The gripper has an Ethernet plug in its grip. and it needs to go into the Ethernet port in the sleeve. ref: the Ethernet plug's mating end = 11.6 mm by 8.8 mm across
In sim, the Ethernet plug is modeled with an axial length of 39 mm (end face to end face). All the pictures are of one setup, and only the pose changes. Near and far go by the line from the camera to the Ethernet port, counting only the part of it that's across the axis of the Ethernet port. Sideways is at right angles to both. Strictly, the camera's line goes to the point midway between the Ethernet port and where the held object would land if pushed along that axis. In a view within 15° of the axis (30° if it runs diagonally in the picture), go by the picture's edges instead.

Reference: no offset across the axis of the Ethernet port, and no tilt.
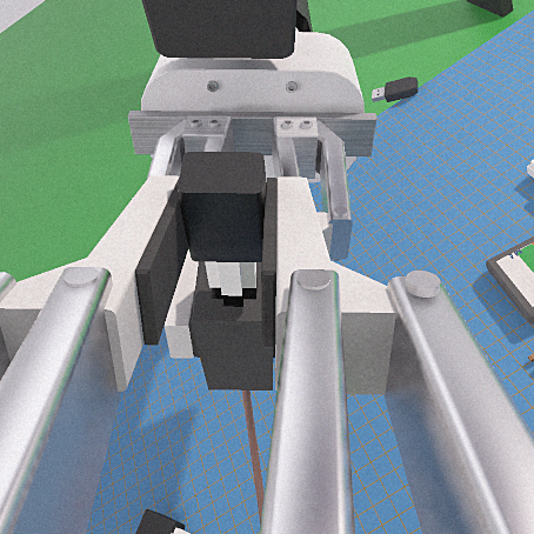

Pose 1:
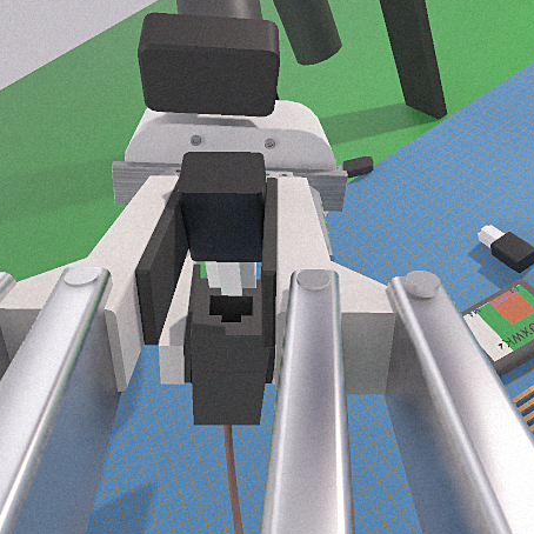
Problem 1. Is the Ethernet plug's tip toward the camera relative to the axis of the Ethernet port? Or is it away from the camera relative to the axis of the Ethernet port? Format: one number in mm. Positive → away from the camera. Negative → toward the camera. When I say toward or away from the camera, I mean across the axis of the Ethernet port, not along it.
0.0
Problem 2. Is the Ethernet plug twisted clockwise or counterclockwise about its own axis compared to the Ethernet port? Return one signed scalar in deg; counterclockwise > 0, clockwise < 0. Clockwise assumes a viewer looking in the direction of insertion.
-3
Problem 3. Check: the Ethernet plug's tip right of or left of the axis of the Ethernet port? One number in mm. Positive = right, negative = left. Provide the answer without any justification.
0.1
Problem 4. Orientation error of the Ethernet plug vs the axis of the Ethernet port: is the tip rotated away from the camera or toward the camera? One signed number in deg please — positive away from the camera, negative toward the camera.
10
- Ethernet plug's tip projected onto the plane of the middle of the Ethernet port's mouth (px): (232,305)

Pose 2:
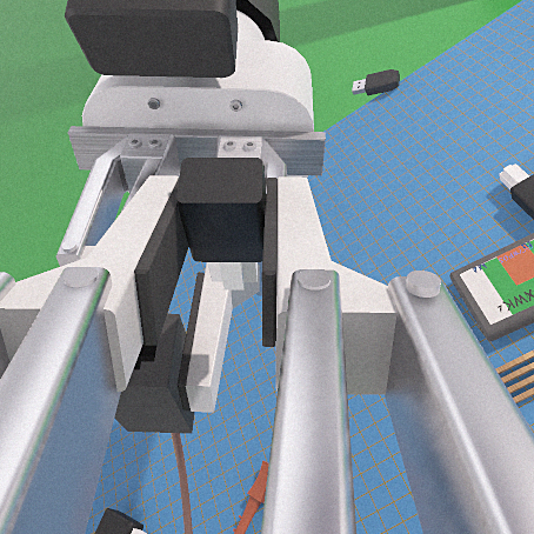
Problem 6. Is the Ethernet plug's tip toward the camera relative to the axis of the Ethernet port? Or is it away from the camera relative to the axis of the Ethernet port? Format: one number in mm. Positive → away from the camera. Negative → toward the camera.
6.4
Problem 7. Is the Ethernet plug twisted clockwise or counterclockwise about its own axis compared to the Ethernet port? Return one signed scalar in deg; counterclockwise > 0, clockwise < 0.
1
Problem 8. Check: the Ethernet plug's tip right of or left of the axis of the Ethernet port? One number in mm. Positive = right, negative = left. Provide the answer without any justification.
30.5
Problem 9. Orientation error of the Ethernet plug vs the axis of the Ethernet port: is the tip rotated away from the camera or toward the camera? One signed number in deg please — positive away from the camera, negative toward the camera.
2
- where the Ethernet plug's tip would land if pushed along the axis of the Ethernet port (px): (237,288)

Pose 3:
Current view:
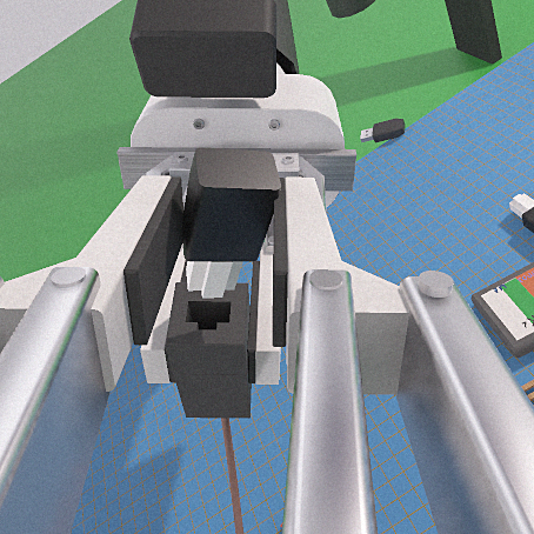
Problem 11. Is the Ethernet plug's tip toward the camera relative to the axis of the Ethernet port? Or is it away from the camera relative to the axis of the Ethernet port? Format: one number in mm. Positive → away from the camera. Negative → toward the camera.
0.2
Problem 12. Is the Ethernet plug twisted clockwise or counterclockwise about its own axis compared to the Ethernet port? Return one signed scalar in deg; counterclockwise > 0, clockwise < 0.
11
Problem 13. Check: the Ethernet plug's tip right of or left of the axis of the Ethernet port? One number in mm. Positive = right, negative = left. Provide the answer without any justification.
1.6
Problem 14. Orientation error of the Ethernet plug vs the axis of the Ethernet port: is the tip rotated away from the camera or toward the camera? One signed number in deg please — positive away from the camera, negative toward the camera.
4
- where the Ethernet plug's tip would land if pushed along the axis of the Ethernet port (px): (214,310)
